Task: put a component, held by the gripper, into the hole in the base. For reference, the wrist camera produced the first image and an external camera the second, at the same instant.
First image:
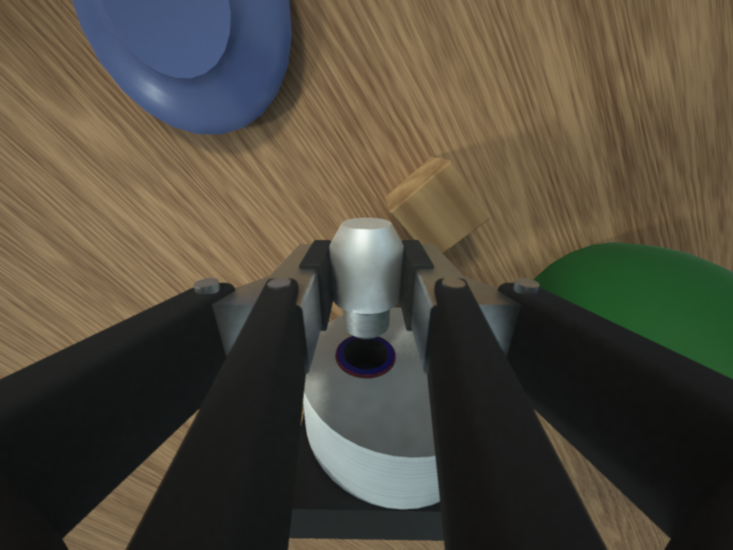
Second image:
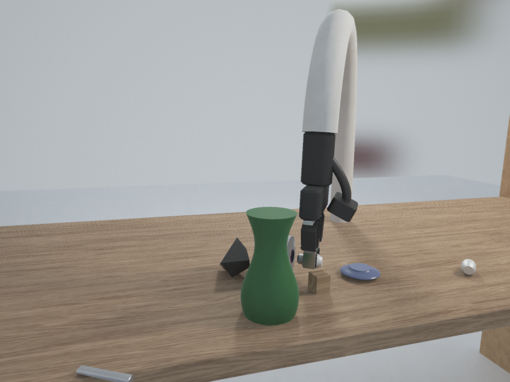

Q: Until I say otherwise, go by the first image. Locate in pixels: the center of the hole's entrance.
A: (365, 352)

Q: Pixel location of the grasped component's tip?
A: (366, 329)

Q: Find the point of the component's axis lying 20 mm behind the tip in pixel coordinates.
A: (366, 279)

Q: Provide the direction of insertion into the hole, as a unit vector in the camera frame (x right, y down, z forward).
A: [-0.03, 0.90, 0.44]

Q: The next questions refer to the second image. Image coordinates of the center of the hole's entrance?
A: (292, 256)

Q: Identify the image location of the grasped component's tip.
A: (297, 258)

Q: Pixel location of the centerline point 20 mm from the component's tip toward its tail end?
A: (310, 260)

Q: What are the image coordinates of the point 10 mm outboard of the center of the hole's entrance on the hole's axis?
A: (298, 257)

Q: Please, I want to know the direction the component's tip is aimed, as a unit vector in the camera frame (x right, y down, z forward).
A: [-0.96, -0.09, 0.28]

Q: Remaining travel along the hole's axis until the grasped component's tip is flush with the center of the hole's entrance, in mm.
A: 8.4 mm

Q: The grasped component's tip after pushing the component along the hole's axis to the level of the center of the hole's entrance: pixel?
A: (292, 257)

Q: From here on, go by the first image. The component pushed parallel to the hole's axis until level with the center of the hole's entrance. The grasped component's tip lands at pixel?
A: (365, 347)

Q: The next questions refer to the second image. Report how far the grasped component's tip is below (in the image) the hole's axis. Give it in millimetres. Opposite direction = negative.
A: +2.6

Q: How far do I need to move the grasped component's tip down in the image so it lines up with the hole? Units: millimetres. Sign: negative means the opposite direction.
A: -2.6

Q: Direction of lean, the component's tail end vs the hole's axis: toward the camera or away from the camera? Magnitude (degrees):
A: 2.3 degrees away

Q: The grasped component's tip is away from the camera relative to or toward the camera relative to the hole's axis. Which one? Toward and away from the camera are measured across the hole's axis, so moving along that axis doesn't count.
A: Away
